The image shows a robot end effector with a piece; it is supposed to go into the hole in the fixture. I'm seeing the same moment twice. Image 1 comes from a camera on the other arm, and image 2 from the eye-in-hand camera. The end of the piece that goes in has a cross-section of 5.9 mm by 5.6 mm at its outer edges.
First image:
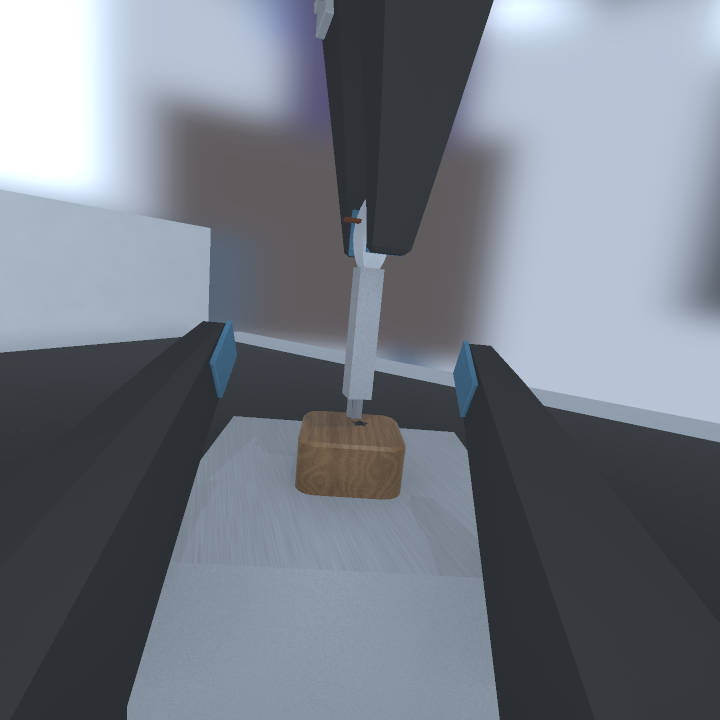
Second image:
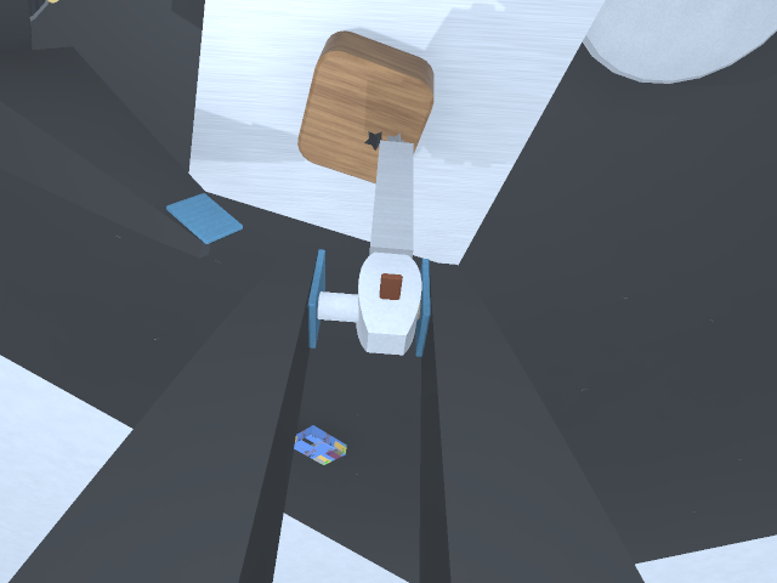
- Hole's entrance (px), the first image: [359, 423]
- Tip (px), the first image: [354, 417]
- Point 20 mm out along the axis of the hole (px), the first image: [365, 367]
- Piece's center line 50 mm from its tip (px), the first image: [367, 277]
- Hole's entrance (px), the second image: [375, 140]
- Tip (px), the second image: [396, 141]
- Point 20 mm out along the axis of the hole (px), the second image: [368, 176]
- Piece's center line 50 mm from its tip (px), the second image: [390, 254]
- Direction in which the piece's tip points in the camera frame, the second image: [0.03, -0.69, 0.73]
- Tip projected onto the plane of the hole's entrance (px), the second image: [396, 141]
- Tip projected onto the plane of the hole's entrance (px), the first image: [354, 417]
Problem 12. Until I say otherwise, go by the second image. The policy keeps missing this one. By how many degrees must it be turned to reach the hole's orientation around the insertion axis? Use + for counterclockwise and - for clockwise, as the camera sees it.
-14°
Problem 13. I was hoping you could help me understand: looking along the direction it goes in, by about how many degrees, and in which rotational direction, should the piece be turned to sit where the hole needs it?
14° clockwise
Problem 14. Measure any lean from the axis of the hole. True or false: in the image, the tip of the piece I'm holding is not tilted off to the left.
False
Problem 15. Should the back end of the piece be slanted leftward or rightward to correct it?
It should be slanted leftward.
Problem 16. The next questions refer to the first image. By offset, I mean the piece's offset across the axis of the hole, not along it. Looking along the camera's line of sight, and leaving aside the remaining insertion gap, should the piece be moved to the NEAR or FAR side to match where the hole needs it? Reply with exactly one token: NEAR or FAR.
NEAR
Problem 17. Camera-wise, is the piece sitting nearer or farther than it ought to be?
farther
